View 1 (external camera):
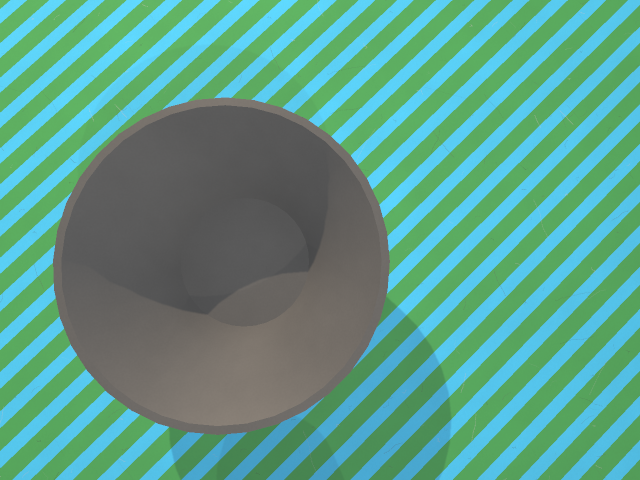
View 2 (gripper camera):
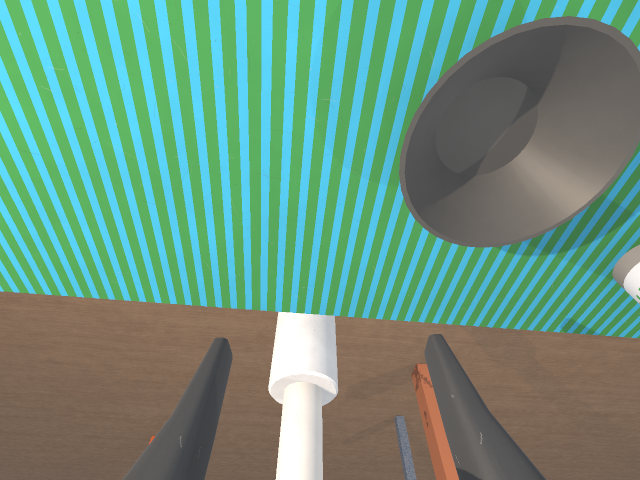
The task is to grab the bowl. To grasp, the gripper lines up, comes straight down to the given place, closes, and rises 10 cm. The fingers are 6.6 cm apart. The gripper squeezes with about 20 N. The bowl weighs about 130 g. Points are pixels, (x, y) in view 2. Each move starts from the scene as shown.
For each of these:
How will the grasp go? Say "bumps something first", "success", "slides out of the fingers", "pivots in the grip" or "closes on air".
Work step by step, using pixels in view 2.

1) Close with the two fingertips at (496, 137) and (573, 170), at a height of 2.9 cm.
Way in: a finger hits the bowl at (603, 178).
Answer: bumps something first

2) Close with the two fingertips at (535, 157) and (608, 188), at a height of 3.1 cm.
Way in: clear.
The fingers overlap it by 2.0 cm from their tips.
Width at the pads: 1.7 cm
Once gripped, the pads press on it about 15° from head-on.
Weight: about 130 g
Center of mass: (496, 139), 6.3 cm horizontally from the middle of where it's gripped
That's more twist than the pads can resist.
Answer: pivots in the grip
